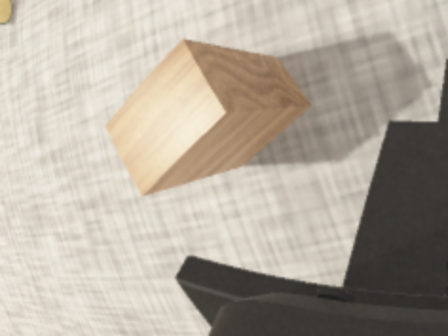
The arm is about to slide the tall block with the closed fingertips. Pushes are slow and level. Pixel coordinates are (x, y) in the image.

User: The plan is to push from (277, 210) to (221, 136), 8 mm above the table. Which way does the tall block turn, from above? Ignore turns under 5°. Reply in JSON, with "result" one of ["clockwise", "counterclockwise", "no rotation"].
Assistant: {"result": "clockwise"}
